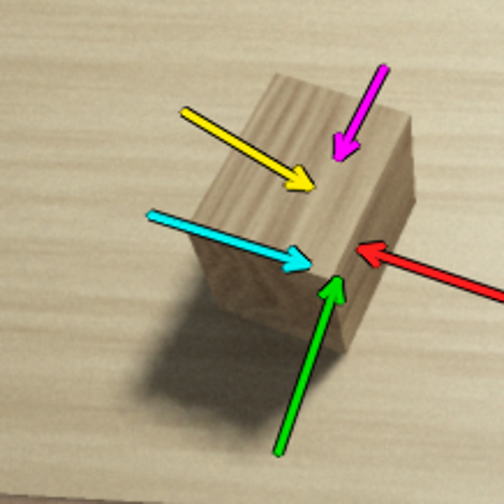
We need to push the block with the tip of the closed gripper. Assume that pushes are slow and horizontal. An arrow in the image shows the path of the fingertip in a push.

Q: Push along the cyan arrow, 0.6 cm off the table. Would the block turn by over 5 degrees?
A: Yes
